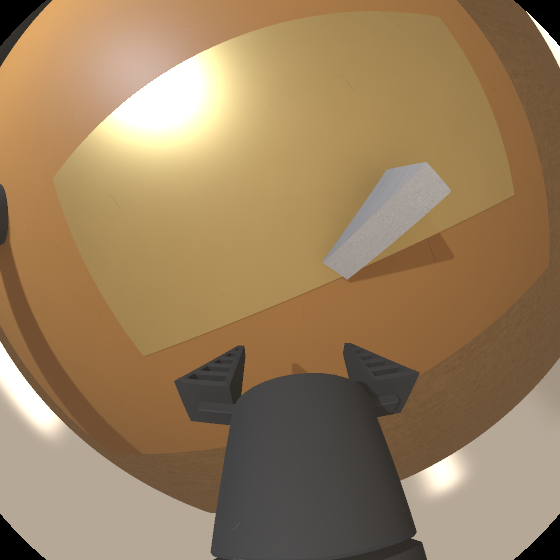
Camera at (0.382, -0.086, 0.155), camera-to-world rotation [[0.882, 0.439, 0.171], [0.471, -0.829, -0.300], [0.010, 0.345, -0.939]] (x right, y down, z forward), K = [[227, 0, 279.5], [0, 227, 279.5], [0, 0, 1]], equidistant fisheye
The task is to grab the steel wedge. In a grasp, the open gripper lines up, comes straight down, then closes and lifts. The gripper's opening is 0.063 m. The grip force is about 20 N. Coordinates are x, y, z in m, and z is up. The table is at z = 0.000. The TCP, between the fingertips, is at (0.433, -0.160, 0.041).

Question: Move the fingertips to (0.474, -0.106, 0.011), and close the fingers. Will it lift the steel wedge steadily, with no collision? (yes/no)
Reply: no

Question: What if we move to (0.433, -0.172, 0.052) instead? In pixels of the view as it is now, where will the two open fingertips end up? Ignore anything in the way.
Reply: (235, 374) and (335, 372)

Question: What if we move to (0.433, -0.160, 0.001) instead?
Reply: (251, 319) and (331, 317)
